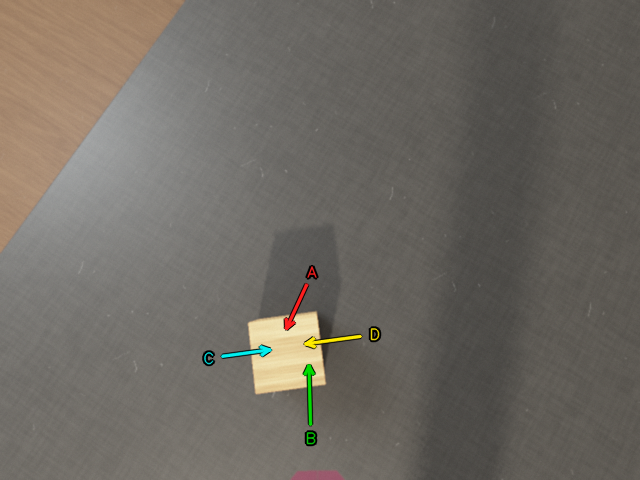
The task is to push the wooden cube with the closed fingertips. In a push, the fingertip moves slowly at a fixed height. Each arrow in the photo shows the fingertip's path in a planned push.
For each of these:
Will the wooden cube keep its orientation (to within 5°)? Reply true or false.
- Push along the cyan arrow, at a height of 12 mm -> true
